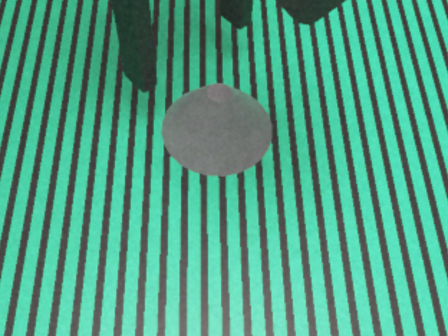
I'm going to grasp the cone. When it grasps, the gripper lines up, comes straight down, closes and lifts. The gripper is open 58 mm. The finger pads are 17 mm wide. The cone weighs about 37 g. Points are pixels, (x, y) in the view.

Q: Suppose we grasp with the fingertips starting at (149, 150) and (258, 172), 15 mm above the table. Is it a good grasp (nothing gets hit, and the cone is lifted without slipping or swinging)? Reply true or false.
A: false
